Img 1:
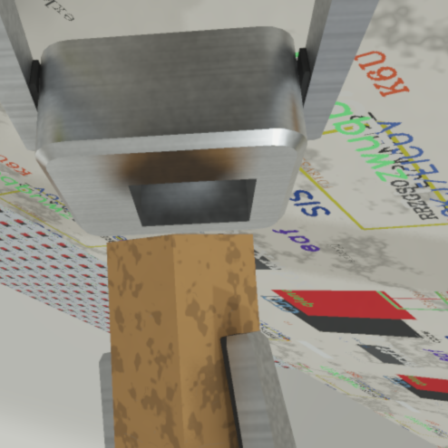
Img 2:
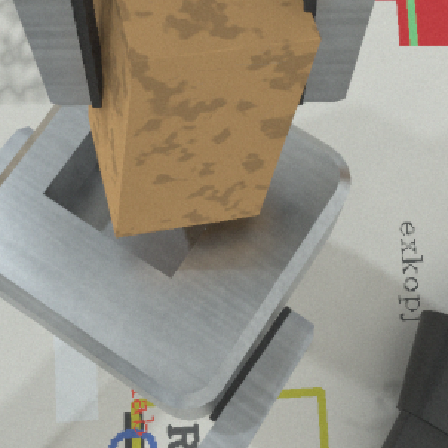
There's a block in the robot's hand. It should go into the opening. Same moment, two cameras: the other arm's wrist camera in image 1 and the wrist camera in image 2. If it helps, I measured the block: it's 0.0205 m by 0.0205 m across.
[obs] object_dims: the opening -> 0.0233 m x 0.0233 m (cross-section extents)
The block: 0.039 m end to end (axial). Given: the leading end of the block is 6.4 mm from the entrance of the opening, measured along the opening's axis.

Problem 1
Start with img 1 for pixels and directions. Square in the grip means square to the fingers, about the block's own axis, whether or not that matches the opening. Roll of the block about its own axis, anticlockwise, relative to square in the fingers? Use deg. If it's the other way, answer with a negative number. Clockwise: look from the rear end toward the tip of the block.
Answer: 14

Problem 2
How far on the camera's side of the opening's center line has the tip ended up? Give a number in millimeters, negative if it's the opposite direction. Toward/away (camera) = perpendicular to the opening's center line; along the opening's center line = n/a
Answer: -1

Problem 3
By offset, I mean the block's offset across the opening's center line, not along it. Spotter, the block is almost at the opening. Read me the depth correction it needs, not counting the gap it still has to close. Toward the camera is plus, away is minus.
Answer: +1 mm

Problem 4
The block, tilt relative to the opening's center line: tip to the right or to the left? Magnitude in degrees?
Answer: left, 1 degree

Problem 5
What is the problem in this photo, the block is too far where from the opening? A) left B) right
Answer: A

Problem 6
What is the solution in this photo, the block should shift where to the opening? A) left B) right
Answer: B

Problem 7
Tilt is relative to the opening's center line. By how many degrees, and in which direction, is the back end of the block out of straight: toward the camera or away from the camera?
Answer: 15°, away from the camera

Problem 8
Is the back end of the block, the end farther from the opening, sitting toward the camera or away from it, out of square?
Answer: Away from it
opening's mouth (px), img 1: [193, 204]
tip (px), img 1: [178, 238]
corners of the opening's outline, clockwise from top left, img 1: [128, 185], [257, 178], [249, 221], [141, 226]
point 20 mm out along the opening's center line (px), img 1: [198, 305]
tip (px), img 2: [171, 164]
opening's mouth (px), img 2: [150, 173]
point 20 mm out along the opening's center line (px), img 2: [141, 124]
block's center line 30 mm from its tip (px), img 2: [195, 31]
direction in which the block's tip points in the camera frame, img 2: [-0.10, 0.51, 0.85]
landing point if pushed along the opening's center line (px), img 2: [173, 178]
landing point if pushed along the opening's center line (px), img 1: [177, 207]
